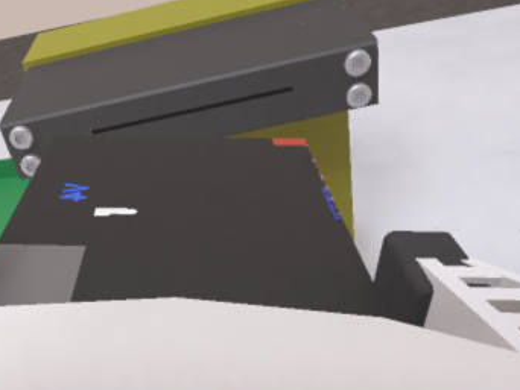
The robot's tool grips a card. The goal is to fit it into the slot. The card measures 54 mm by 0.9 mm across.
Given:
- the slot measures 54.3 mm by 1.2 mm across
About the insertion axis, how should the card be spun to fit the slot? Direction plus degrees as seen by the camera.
CCW 13.3°

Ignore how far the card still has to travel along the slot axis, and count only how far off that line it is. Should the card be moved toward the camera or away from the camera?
away from the camera

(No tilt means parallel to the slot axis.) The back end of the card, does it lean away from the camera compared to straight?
No

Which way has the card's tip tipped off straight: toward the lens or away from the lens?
Away from the lens, by 5.3°.

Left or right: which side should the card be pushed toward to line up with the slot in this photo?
right

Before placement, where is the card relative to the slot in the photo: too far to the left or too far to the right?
It's too far to the left.
